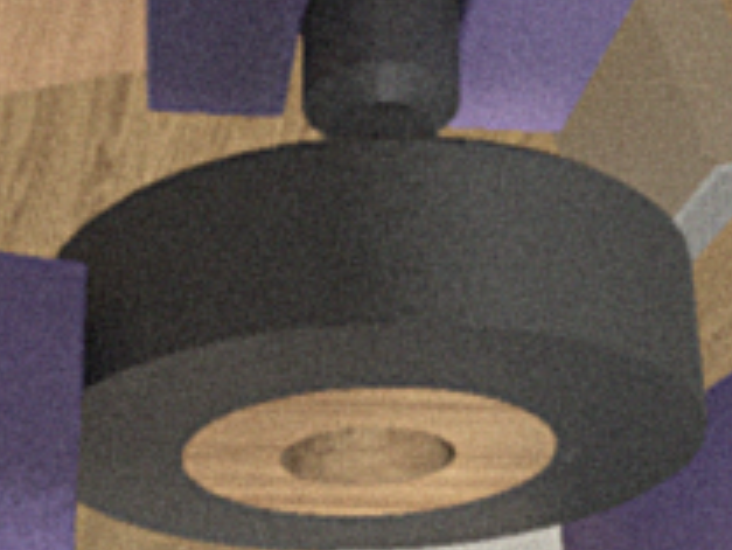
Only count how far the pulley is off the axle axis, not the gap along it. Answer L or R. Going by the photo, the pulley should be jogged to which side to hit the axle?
R

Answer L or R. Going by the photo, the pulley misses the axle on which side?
L

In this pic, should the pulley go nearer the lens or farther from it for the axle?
Nearer
